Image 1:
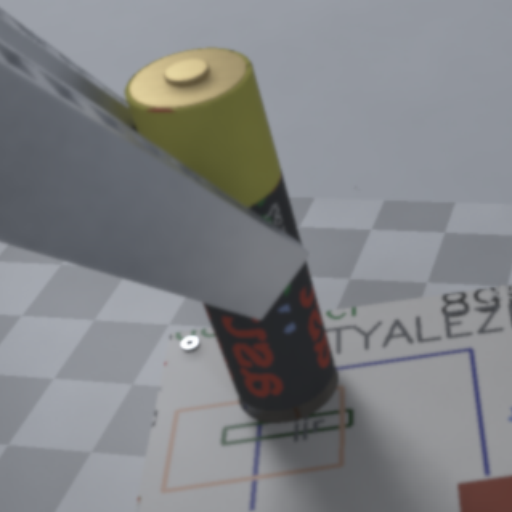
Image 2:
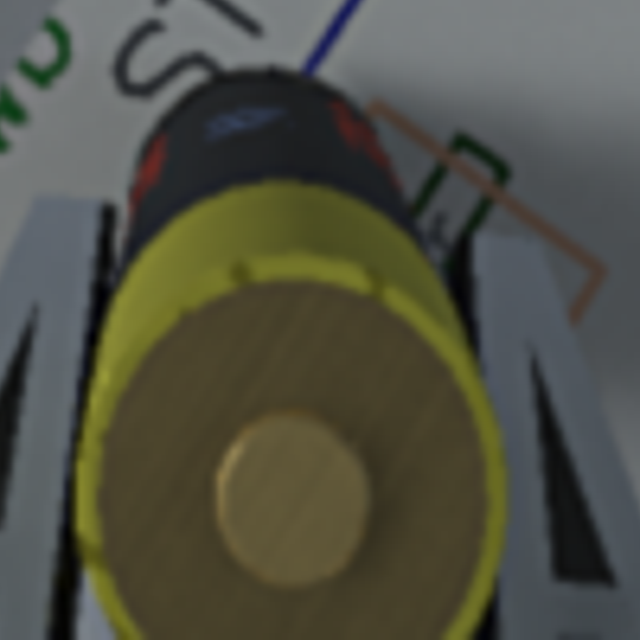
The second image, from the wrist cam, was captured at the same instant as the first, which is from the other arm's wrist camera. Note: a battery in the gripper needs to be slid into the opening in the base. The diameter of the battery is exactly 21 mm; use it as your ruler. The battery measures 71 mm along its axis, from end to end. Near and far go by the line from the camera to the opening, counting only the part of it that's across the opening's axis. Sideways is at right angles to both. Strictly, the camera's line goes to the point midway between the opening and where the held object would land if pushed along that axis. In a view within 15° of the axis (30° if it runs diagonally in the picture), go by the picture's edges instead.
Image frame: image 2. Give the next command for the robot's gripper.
It's lined up and straight, so guide it straight in.
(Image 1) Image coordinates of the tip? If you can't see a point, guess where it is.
(285, 374)
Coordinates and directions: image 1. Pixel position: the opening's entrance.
(288, 385)
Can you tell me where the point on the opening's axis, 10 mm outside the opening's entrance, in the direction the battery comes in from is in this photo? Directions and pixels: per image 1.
(277, 351)
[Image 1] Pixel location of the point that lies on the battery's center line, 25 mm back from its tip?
(255, 284)
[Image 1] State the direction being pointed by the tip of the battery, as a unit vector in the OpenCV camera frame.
[0.09, 0.75, 0.66]
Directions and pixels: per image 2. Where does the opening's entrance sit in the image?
(263, 212)
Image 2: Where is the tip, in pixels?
(266, 220)
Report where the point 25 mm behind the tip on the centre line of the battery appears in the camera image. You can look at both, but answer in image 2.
(273, 290)
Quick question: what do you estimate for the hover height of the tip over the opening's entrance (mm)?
3.3
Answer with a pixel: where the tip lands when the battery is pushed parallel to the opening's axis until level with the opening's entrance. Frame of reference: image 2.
(265, 212)
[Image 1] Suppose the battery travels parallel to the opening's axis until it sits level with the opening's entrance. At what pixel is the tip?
(288, 385)
